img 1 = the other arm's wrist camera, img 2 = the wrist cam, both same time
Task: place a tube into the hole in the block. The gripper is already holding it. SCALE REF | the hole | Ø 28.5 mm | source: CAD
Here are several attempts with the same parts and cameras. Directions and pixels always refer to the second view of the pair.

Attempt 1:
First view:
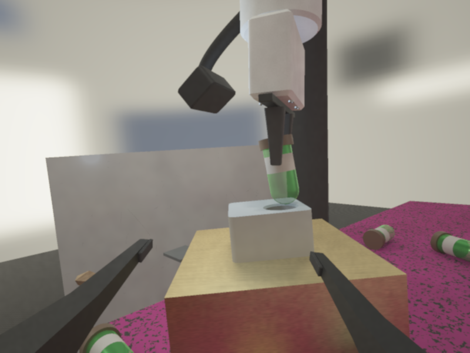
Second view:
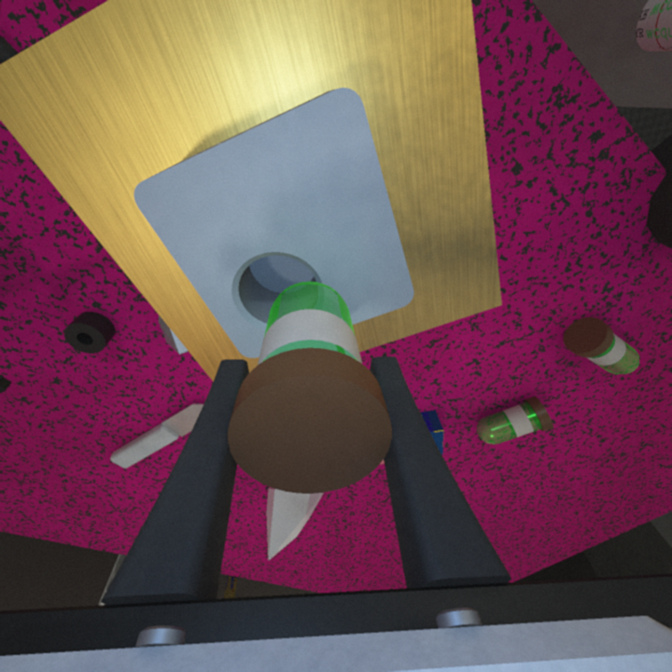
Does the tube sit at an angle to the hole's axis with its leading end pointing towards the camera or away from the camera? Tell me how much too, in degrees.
5.7° away
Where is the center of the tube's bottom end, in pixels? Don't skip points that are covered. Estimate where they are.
(309, 305)

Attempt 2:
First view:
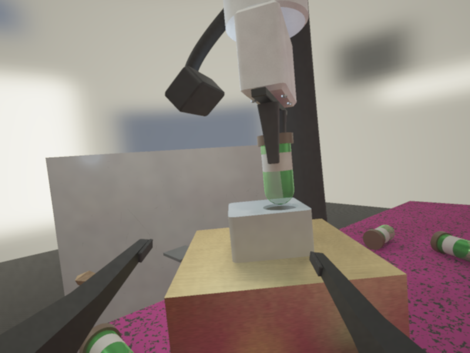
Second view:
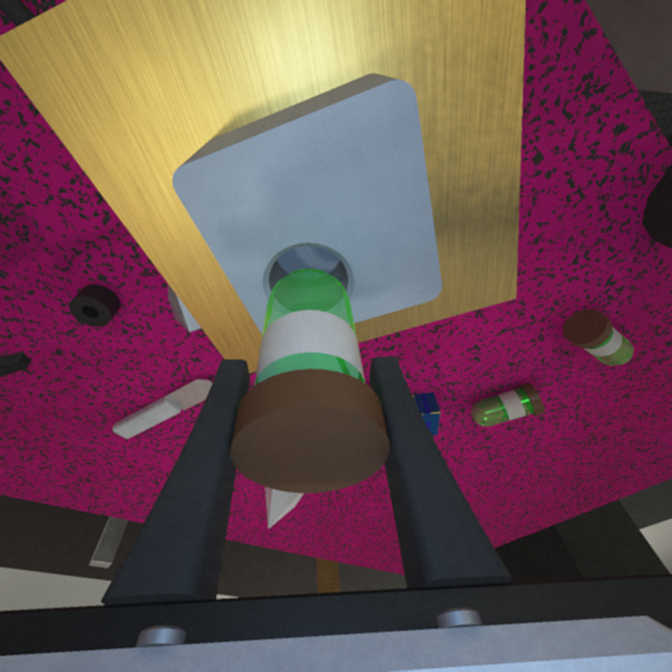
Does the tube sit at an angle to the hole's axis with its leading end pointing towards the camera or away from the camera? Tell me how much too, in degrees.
0.0°
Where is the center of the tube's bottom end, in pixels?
(308, 289)

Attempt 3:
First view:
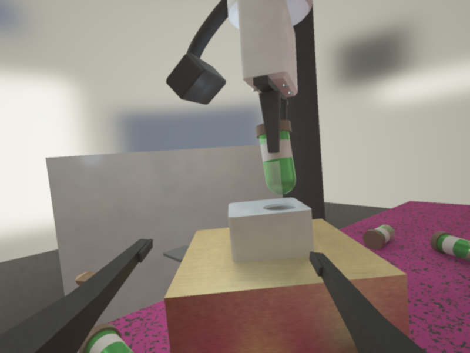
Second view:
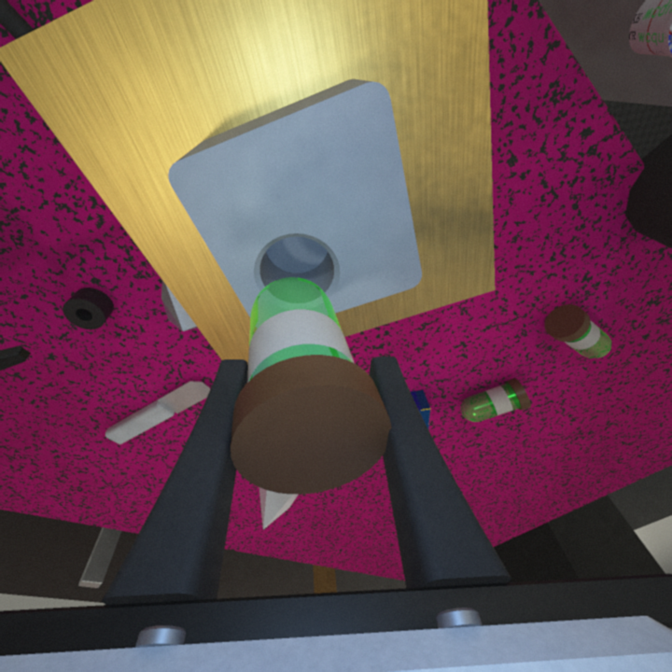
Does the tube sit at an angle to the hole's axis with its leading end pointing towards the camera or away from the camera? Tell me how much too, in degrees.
5.0° away
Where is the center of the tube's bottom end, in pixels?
(289, 300)

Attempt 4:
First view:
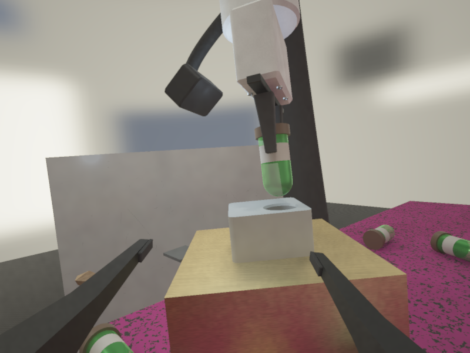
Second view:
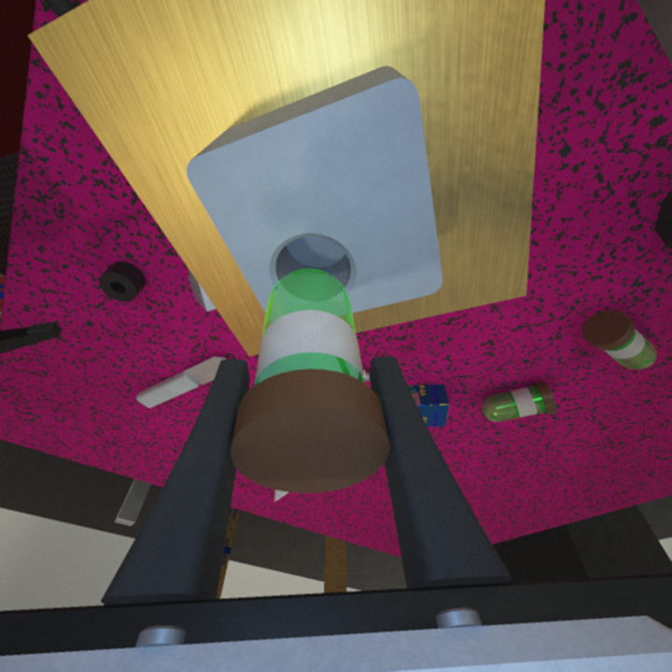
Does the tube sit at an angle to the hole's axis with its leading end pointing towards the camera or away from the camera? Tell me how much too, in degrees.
3.2° away
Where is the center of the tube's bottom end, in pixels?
(308, 289)

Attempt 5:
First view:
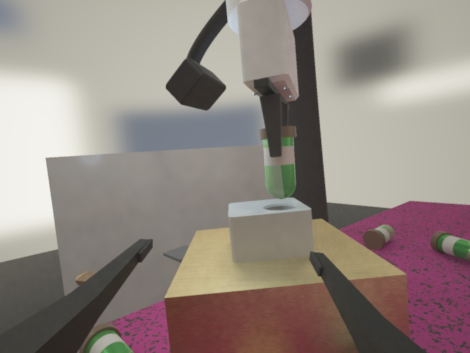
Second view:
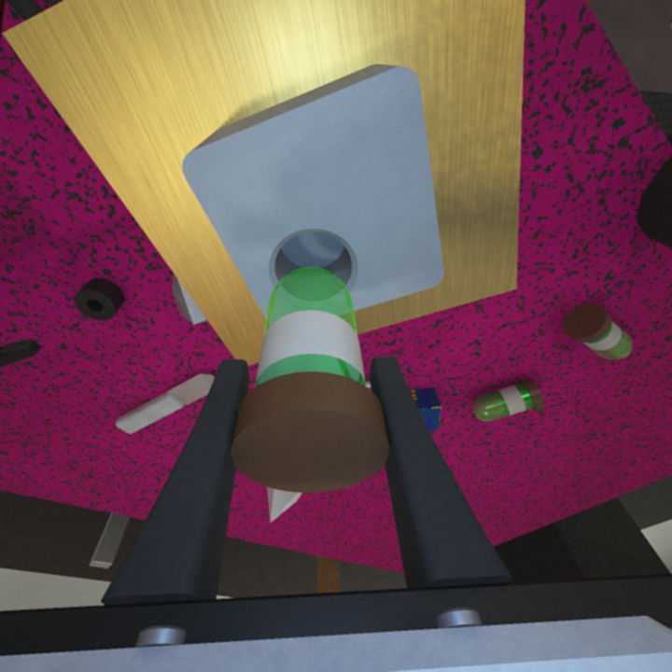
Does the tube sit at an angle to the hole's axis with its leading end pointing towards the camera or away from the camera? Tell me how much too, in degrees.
1.4° towards
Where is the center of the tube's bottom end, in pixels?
(310, 287)
